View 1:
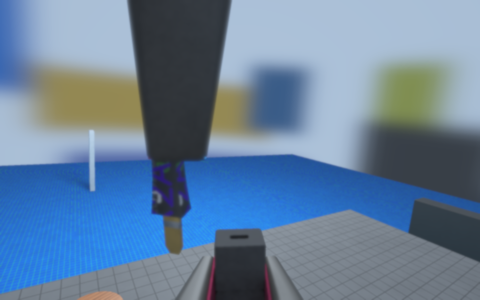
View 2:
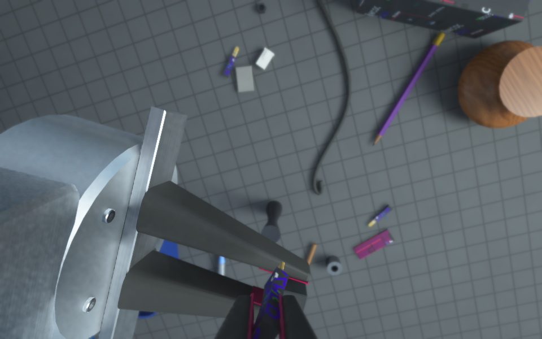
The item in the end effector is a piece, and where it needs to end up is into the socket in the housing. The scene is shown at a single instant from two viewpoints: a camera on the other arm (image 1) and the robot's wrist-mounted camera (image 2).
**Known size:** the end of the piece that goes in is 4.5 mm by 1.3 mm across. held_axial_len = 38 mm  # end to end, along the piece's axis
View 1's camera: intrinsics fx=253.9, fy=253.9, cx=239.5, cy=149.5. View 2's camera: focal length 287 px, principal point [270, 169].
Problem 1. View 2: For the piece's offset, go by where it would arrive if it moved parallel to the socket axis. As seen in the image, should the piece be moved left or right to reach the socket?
Right
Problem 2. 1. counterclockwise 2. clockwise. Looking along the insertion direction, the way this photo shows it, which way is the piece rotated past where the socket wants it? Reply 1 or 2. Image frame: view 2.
2
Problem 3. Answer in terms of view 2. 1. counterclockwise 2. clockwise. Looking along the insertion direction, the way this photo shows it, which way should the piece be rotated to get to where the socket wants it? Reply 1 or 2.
1
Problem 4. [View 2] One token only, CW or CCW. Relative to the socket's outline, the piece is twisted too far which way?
CW
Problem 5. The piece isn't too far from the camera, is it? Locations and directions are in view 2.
No, it isn't.
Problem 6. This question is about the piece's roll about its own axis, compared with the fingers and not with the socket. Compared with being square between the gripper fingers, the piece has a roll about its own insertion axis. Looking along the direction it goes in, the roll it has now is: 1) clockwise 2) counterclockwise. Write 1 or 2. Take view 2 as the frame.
1
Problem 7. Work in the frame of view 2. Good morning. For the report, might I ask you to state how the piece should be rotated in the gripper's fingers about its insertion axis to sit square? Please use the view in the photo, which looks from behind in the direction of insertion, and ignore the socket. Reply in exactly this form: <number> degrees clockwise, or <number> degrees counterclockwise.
31.1 degrees counterclockwise
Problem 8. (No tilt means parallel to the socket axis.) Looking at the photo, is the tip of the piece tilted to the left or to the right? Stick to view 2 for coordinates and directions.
To the right.
